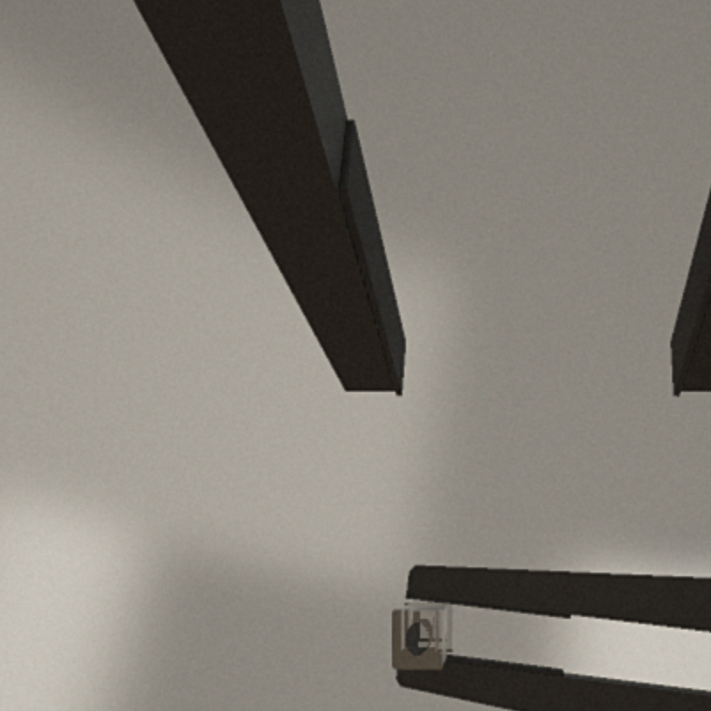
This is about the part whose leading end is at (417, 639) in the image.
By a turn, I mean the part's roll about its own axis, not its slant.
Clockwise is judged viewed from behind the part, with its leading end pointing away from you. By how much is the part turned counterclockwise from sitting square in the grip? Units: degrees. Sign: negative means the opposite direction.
-7

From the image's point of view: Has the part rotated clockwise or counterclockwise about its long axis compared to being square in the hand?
counterclockwise
